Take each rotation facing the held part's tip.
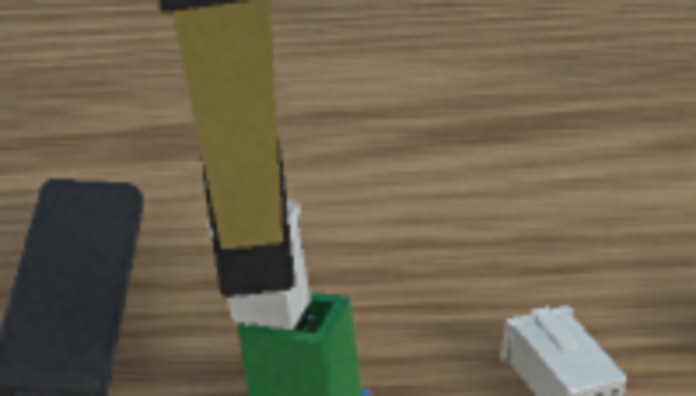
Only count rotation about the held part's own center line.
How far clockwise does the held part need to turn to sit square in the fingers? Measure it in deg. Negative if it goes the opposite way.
26
